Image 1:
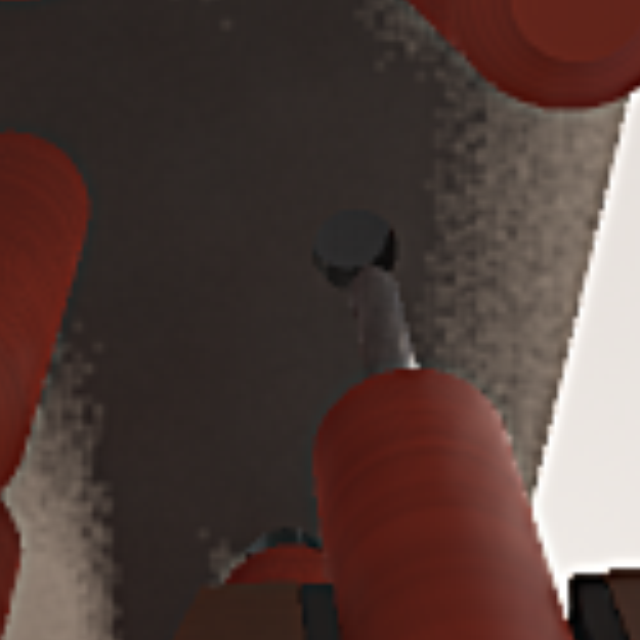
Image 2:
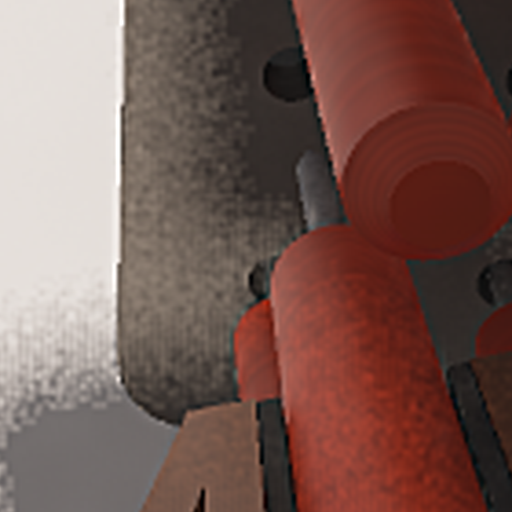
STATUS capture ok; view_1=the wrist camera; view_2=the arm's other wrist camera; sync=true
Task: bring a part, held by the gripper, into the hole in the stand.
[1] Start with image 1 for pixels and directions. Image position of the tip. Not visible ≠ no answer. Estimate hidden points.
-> [367, 265]

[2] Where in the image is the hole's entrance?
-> [355, 250]

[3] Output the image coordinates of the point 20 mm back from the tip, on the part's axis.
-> [401, 416]

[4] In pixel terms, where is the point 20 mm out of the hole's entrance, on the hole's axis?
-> [380, 326]

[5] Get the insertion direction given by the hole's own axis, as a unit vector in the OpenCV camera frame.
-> [0.03, -0.17, 0.98]

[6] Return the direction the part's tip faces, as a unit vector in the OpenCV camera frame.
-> [0.02, -0.32, 0.95]

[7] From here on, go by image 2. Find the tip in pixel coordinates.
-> [309, 152]

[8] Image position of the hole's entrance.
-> [292, 74]

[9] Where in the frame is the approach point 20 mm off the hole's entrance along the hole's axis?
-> [321, 199]

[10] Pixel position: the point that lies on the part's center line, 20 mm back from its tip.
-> [333, 258]

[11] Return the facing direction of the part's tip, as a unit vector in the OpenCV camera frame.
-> [0.02, -0.32, 0.95]

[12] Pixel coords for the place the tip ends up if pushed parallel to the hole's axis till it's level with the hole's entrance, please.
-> [295, 88]

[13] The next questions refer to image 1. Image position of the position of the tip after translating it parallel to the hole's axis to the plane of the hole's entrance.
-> [355, 229]

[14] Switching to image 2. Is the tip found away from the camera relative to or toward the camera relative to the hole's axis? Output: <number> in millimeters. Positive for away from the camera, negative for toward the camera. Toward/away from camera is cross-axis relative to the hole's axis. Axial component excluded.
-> 1.3

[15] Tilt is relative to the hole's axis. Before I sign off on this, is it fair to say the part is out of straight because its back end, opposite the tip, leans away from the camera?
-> No

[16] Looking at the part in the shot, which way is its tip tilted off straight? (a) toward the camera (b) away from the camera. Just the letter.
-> b
